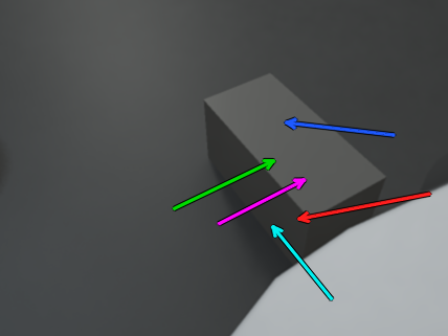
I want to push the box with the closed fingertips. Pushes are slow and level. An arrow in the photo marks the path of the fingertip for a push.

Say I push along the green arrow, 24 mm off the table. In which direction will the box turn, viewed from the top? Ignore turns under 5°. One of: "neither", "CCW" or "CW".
neither
